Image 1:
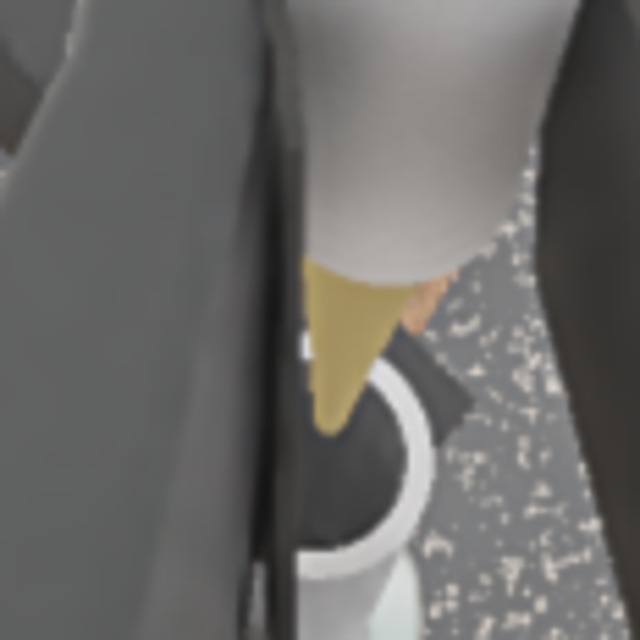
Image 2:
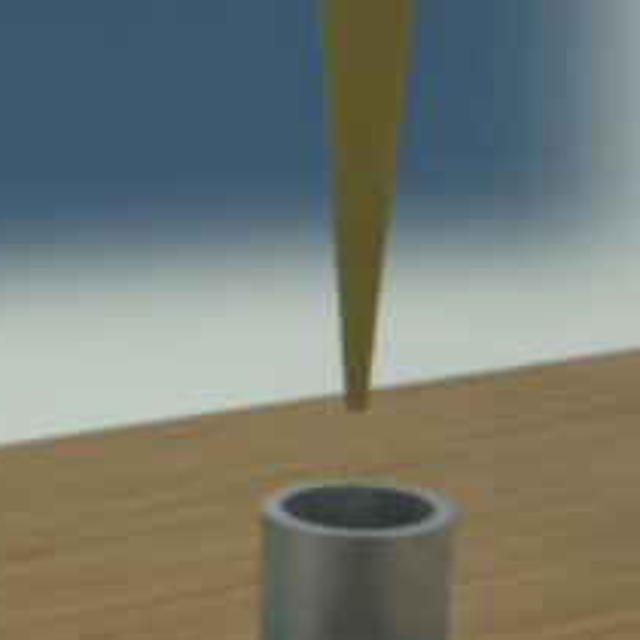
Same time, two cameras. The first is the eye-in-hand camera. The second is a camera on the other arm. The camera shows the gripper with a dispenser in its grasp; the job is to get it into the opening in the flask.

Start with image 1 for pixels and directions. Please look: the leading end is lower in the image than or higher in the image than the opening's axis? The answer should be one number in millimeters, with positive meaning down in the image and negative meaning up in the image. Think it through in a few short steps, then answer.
Leading end at (329, 419), opening at (312, 453)
Gap along the axis ≈ 7.6 mm
Pushed straight in, it lands at (318, 451)
Its miss has a component of 2.9 px up in the image
Scale that way ≈ 16.76 px/mm
Offset = 2.9 / 16.76 = 0.2 mm
Answer: -0.2
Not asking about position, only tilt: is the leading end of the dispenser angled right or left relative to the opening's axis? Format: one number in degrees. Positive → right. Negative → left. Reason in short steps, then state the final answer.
Leading end at (329, 419)
50 mm back along its center line: (398, 87)
If it were straight, that would be at (424, 135)
The difference has a component of 22.6 px left
At about 22.12 px/mm, that's 22.6 / 22.12 = 1.0 mm
Its tail end leans asin(1.0 / 50) = 1° that way, so its leading end points right
Answer: +1
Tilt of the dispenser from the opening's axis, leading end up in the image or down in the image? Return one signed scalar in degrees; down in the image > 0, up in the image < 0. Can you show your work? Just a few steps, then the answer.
Leading end at (329, 419)
50 mm back along its center line: (398, 87)
If it were straight, that would be at (424, 135)
The difference has a component of 48.8 px up in the image
At about 21.31 px/mm, that's 48.8 / 21.31 = 2.3 mm
Its tail end leans asin(2.3 / 50) = 3° that way, so its leading end points down in the image
Answer: +3
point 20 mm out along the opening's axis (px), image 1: (341, 364)
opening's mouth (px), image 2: (357, 506)
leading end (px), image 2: (356, 408)
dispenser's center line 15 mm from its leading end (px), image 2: (360, 207)
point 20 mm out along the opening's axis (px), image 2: (368, 242)
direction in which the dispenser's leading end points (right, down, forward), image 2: [0.02, 0.94, 0.33]
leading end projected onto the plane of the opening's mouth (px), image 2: (352, 506)
